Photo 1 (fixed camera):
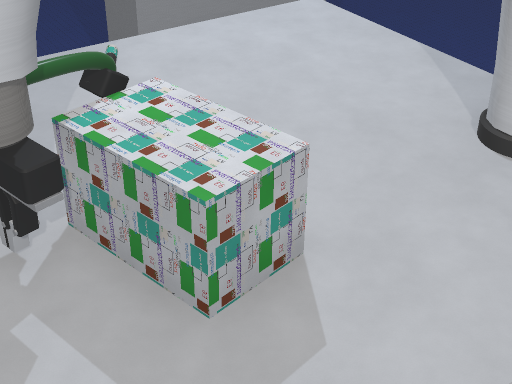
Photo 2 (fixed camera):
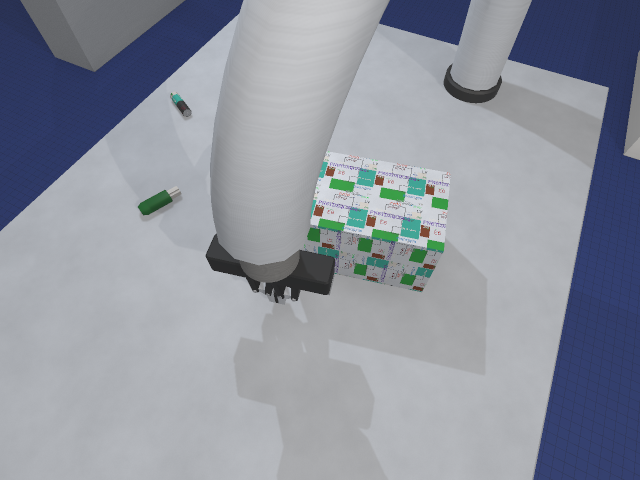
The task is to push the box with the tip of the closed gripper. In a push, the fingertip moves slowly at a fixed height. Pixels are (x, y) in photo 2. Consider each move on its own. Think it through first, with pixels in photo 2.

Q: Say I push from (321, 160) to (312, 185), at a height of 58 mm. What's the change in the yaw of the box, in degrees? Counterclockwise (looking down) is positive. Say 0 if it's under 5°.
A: Center of mass: (364, 220)
Looking along the push, its line passes 72 mm right of the center of mass.
Pushing on the right turns it counterclockwise.
Answer: 14

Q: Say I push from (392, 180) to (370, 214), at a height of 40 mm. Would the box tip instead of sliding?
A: Center of mass: (364, 220)
The push is 40 mm up, and the edge of the base is 56 mm past the center of mass.
Tipping takes table friction over about 1.4, and most tables have less.
Answer: No.
